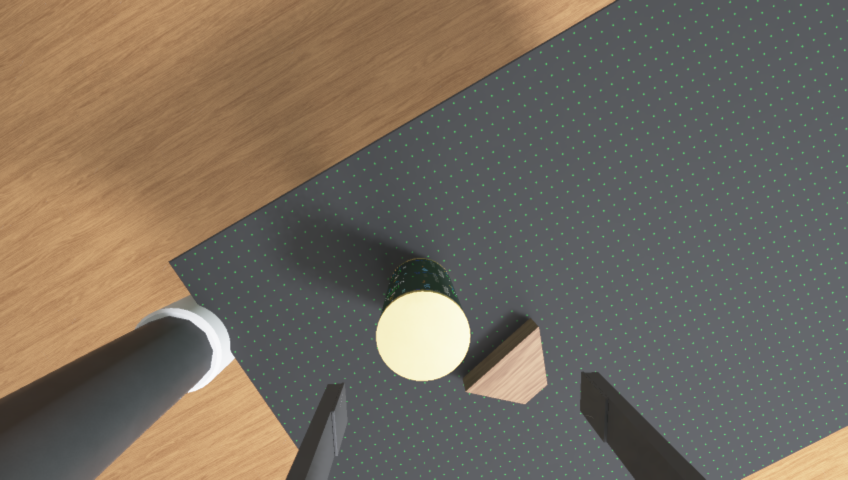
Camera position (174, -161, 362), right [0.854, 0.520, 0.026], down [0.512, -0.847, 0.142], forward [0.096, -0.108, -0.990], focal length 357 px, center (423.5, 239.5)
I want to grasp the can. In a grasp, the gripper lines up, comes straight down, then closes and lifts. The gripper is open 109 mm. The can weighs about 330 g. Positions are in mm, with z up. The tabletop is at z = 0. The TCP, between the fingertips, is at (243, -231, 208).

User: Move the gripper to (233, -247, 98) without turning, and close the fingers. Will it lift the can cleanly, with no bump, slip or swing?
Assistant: Yes

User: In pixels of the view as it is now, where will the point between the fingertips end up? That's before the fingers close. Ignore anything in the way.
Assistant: (422, 325)

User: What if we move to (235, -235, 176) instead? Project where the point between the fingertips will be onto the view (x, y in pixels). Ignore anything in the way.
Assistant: (439, 362)

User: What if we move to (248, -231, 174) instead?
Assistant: (463, 365)

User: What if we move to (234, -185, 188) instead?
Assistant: (492, 292)

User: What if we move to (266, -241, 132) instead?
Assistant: (469, 359)

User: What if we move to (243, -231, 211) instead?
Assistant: (464, 399)

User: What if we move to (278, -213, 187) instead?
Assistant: (532, 377)
